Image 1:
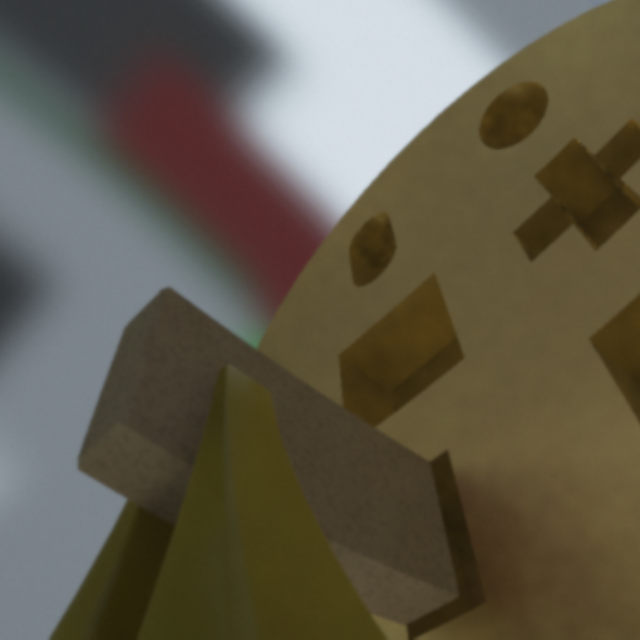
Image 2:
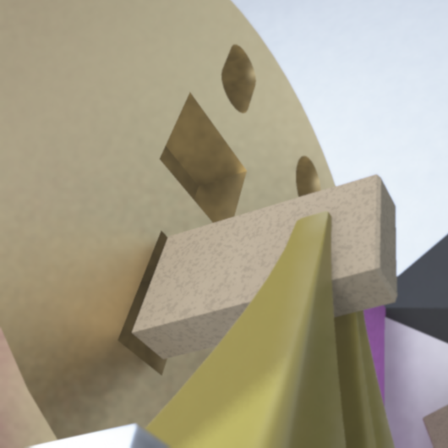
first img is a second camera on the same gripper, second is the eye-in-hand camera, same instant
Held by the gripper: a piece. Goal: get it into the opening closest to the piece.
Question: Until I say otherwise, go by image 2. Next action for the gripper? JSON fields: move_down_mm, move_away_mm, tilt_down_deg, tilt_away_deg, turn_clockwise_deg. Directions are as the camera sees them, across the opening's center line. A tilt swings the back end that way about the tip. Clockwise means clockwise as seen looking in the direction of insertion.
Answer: {"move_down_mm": 0.9, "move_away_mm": 0.8, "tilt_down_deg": 0, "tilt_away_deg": 0, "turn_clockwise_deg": 0}
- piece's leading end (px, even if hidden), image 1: (421, 541)
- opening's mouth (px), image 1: (430, 540)
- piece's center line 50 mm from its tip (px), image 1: (212, 426)
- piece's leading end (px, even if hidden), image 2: (163, 295)
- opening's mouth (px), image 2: (161, 299)
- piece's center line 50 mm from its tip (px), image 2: (325, 250)
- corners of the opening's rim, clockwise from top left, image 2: (161, 230), (196, 267), (161, 375), (117, 340)
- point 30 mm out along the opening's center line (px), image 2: (255, 273)
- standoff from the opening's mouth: 1.4 mm
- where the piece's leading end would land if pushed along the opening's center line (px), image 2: (158, 296)
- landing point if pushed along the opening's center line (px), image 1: (425, 543)
